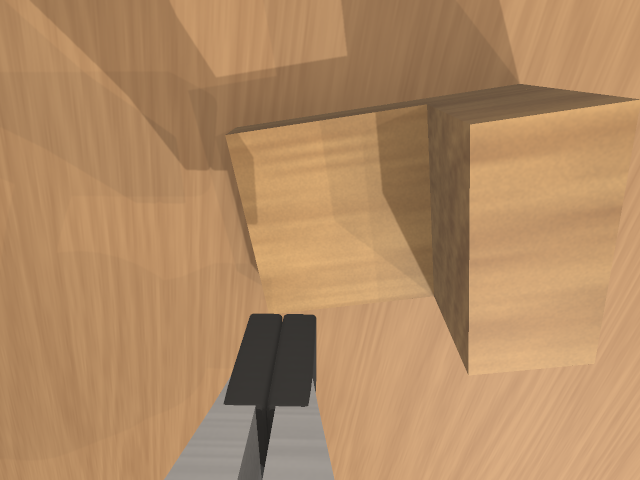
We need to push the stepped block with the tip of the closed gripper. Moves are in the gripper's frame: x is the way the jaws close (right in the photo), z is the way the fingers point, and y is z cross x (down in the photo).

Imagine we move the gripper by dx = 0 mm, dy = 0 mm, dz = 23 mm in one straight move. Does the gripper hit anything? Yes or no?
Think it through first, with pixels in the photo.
Path of the gripper's tip: (284, 346) to (293, 293)
Height above the table: 41 mm to 18 mm
Nothing is in the way.
Answer: No
